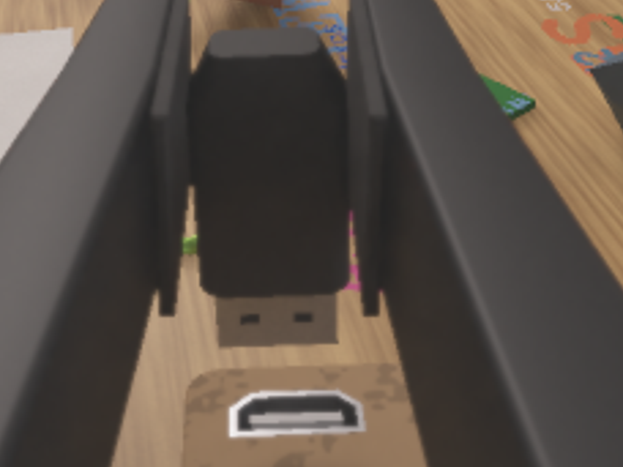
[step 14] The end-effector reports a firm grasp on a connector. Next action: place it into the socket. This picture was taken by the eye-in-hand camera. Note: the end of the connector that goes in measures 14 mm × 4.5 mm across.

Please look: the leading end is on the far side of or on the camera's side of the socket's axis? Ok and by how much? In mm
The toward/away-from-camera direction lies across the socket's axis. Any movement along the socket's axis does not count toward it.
0.3 mm to the far side
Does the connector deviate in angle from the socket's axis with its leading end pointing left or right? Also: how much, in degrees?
1.6° right
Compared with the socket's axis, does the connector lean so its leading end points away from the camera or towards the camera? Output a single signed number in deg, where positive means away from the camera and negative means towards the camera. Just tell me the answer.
+1.1
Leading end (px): (278, 333)
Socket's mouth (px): (296, 412)
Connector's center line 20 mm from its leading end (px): (271, 192)
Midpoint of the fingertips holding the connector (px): (269, 73)
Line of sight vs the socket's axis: 45.0°
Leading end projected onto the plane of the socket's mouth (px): (279, 410)
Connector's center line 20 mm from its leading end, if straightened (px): (276, 190)
